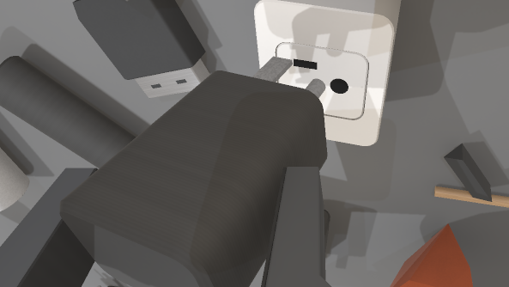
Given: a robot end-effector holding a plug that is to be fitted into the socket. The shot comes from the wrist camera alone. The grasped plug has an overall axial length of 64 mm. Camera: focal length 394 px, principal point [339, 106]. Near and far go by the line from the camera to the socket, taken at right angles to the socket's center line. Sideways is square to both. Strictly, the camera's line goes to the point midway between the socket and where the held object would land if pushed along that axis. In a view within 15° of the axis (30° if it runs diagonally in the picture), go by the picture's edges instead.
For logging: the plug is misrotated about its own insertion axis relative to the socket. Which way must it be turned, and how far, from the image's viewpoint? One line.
clockwise 6 degrees
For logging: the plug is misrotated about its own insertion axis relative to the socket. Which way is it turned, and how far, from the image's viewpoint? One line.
counterclockwise 6 degrees
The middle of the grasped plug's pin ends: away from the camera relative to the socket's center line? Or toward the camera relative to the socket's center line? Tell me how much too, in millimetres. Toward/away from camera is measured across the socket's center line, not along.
Toward, 2.7 mm
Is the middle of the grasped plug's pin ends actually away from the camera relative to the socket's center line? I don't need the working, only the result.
No
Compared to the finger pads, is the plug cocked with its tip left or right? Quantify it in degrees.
Right, 21°
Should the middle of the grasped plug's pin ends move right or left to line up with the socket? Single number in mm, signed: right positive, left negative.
5.9
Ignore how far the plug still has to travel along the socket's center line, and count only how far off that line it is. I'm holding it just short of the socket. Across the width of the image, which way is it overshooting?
To the left.
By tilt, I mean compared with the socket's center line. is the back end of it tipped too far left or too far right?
left
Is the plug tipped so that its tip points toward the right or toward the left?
Its tip points toward the right.
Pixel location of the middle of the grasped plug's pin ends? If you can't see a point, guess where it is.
[301, 80]
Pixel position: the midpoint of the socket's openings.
[321, 83]
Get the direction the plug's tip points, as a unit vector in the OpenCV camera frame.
[0.39, -0.58, 0.71]
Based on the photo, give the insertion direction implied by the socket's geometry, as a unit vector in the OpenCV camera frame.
[0.20, -0.63, 0.75]
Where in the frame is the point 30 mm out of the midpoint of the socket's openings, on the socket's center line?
[293, 151]
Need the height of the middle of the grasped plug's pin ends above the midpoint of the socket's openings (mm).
6.0 mm
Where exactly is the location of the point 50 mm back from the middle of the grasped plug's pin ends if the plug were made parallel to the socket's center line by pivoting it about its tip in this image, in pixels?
[233, 223]
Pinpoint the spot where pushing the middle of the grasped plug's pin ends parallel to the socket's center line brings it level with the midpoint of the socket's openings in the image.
[306, 69]
